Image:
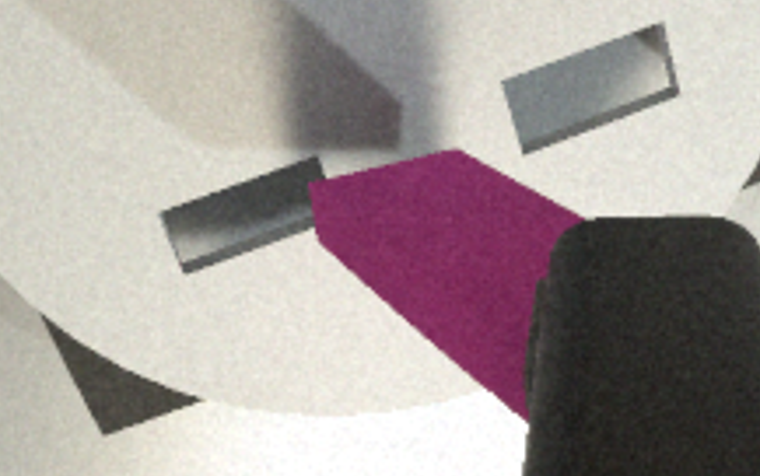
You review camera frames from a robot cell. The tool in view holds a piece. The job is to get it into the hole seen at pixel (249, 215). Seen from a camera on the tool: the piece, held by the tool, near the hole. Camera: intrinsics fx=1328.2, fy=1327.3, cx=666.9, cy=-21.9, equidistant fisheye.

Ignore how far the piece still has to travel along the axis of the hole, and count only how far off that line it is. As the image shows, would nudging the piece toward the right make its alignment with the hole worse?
Yes

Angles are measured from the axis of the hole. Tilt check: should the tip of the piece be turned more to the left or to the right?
right

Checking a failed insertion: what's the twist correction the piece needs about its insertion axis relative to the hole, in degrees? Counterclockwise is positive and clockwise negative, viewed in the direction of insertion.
12°

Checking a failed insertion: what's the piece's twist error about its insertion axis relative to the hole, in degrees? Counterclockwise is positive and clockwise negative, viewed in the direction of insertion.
-12°

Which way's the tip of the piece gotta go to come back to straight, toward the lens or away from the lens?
Toward

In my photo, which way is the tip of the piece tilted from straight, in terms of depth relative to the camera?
Away from the camera
